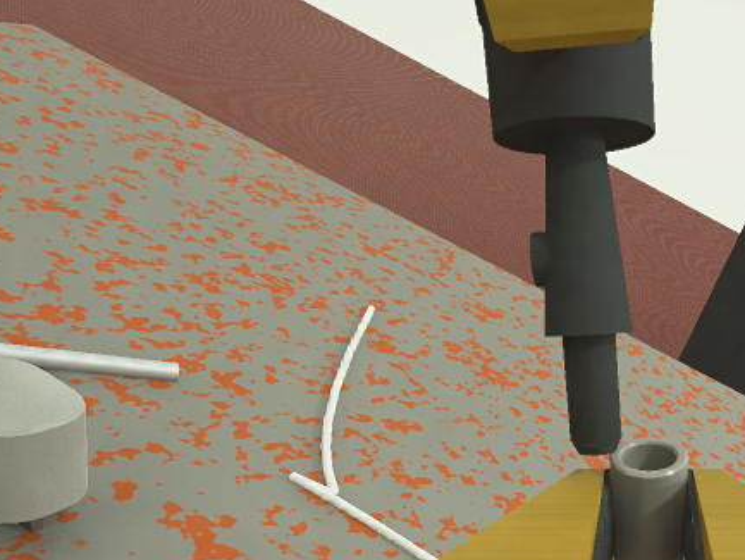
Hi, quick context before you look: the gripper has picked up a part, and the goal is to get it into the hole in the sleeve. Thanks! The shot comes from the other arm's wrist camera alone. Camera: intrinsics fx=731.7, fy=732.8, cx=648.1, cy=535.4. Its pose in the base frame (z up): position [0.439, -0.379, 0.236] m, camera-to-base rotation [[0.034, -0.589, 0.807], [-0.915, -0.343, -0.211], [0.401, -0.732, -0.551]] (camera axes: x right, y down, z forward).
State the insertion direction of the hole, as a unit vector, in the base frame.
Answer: [0.00, -0.40, -0.92]

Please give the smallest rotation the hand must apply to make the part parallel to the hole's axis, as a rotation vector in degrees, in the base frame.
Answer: [4, -18, 8]

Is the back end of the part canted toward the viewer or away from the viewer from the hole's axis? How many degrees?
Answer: away, 20°

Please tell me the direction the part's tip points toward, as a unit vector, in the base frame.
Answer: [-0.33, -0.43, -0.84]

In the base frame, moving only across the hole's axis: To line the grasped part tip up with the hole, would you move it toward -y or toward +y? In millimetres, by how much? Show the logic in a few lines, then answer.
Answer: Move to the right ≈ 8.4 mm, along [0.07, -0.91, 0.40]
Move away from the viewer ≈ 0.7 mm, along [1.00, 0.07, -0.03]
y: 8.4 × -0.91 + 0.7 × 0.07 = -7.6 mm
Final answer: -y, 7.6 mm

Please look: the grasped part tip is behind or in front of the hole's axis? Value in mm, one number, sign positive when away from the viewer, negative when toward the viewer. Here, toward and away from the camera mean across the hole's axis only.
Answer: -0.7

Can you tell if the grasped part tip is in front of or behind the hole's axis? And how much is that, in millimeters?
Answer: in front, 0.7 mm

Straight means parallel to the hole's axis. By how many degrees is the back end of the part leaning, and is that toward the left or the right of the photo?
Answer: 2°, toward the left.

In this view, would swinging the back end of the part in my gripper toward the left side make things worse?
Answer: Yes

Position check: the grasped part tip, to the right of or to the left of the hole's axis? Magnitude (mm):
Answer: left, 8.4 mm

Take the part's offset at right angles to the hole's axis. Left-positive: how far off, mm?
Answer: 8.4 mm

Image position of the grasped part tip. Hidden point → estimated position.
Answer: [597, 452]

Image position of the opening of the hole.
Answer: [648, 455]

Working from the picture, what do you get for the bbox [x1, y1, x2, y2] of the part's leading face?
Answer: [578, 448, 615, 455]

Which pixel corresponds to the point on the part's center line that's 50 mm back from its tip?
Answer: [572, 106]

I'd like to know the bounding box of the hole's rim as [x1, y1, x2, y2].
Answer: [621, 441, 676, 469]

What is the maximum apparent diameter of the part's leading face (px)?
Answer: 37 px

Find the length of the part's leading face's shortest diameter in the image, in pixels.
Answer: 6 px

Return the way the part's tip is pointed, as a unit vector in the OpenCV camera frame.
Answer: [0.05, 0.96, 0.29]

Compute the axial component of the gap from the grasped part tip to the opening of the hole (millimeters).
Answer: 1.2 mm

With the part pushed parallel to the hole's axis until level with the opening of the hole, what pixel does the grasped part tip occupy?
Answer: [597, 458]

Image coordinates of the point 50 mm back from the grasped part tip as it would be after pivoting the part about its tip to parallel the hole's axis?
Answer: [580, 94]
